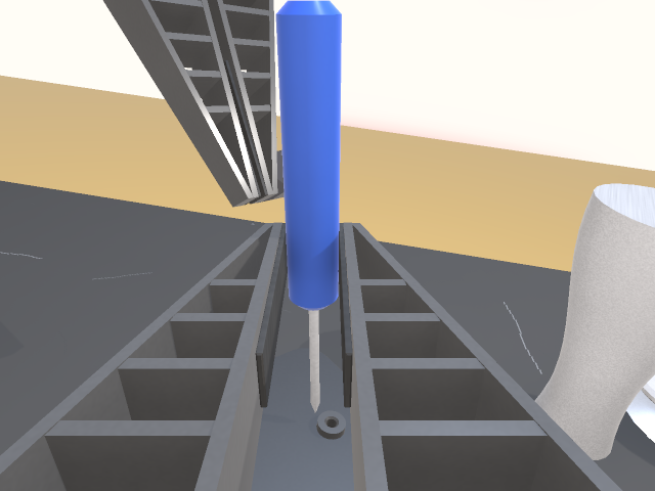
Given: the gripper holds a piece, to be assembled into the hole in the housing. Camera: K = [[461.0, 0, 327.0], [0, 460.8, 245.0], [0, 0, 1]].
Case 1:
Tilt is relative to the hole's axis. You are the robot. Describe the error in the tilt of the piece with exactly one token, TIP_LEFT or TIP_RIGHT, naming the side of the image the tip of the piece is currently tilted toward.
TIP_RIGHT
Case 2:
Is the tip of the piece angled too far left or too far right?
Too far right
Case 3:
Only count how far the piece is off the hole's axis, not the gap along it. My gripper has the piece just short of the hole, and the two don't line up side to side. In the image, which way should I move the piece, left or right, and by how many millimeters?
Right, 4.5 mm
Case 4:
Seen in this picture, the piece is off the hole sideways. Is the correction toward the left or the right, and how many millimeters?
Toward the right, 4.5 mm
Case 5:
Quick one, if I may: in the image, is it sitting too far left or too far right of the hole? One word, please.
left
